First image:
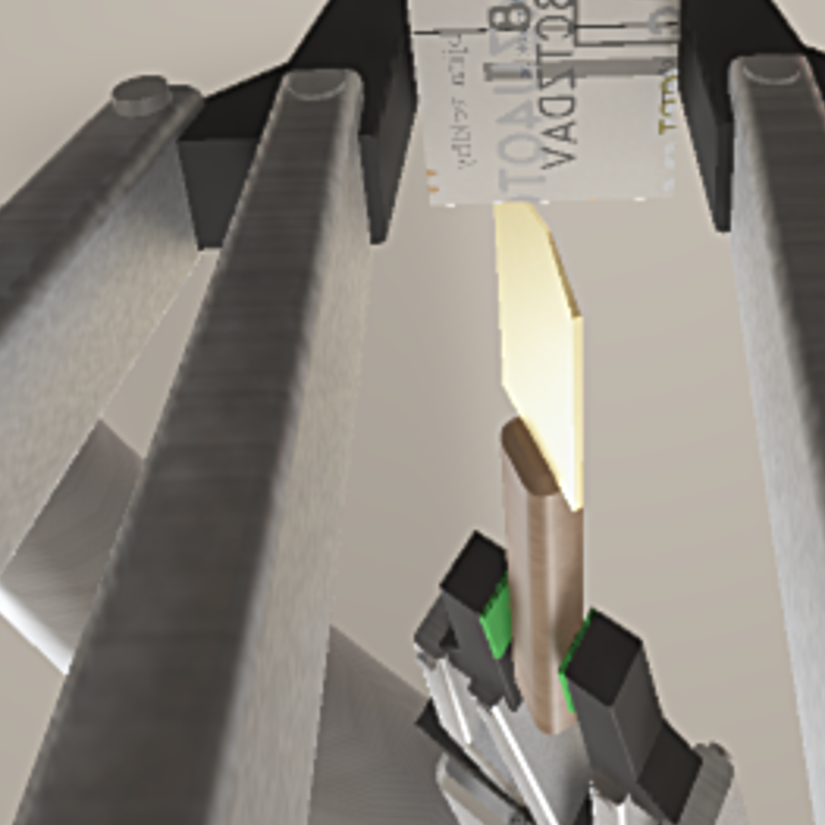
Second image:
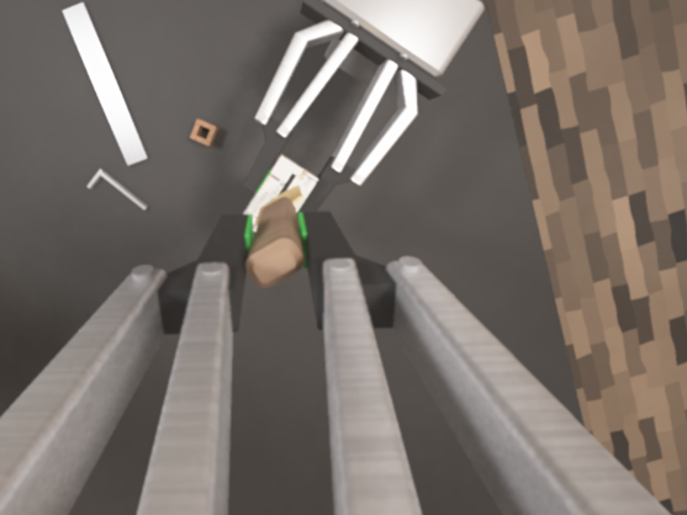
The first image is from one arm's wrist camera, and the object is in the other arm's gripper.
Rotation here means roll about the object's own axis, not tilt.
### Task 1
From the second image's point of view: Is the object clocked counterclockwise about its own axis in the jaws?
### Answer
Yes
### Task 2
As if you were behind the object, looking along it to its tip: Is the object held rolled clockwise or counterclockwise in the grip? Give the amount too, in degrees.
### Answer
29 deg counterclockwise
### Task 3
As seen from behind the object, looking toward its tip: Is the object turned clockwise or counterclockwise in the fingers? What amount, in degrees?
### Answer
29 deg counterclockwise
